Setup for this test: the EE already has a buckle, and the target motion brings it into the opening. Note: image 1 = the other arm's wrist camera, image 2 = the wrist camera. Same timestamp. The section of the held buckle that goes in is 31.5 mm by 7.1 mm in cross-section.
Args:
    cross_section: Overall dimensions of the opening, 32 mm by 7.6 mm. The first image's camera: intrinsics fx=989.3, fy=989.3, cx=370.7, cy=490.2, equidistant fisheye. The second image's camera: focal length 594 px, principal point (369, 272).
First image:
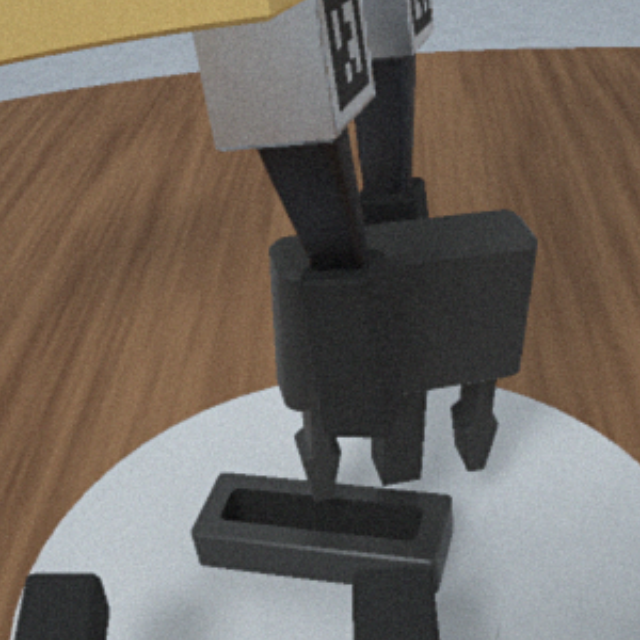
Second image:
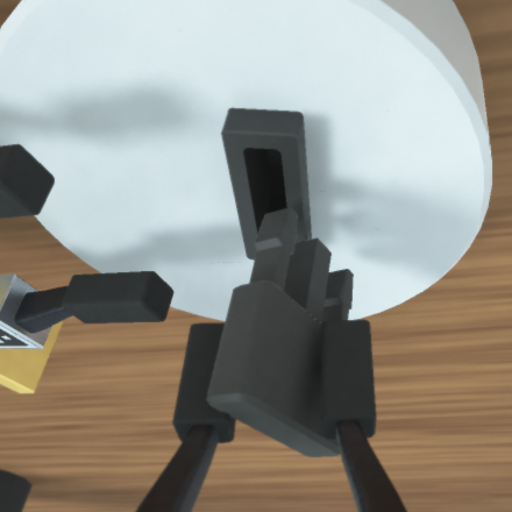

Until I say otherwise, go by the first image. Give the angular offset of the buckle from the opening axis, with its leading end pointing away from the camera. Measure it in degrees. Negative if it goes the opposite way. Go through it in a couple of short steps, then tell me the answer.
Leading end at (395, 469)
30 mm back along its center line: (402, 318)
If it were straight, that would be at (382, 310)
The difference has a component of 8.4 px toward the camera
At about 3.85 px/mm, that's 8.4 / 3.85 = 2.2 mm
Its rear end leans asin(2.2 / 30) = 4° that way, so its leading end points away from the camera
So: 4

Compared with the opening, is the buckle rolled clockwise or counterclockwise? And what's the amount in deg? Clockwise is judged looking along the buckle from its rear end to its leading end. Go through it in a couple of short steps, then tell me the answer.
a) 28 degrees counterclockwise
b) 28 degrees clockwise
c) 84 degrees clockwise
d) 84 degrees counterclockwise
Across its leading end, its midline runs from (309, 486) to (478, 454)
Matched to the opening, that would run from (310, 454) to (483, 484)
So it's rolled about 28° counterclockwise
So: a

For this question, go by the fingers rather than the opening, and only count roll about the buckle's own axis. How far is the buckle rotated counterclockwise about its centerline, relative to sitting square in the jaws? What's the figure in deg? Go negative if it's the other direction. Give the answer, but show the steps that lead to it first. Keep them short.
Across its leading end, its midline runs from (309, 486) to (478, 454)
Square in the fingers, that would run from (310, 454) to (482, 485)
So it's rolled about 29° counterclockwise
So: 29

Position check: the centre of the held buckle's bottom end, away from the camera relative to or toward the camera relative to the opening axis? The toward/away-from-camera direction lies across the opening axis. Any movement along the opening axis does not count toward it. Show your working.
The first image: leading end at (395, 469), opening at (320, 513)
The second image: leading end at (312, 246), opening at (269, 205)
Let g be the gap along the axis, d the offset away from the first image's camera, and s the offset to the right in the first image
s ≈ 12.6 mm
In the first image it looks 5.0 mm out along the axis: 0.72 g + 0.69 d - 0.04 s = 5.0
In the second image it looks 7.2 mm out along the axis: 0.73 g - 0.36 d + 0.58 s = 7.2
Solving: g = 2.5 mm, d = 5.4 mm
So: away

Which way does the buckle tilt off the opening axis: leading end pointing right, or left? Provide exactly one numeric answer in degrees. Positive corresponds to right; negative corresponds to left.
-5
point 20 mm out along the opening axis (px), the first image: (304, 413)
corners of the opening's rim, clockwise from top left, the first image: (233, 487), (425, 507), (415, 541), (218, 519)
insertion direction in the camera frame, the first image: [0.08, 0.73, 0.68]
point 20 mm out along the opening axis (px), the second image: (254, 277)
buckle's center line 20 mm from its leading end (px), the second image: (298, 324)
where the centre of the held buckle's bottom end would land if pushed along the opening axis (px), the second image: (313, 238)
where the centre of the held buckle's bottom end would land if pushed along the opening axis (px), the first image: (396, 481)

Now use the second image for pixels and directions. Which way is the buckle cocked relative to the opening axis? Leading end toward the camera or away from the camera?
toward

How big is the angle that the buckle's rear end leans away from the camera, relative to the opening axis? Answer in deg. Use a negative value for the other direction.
6
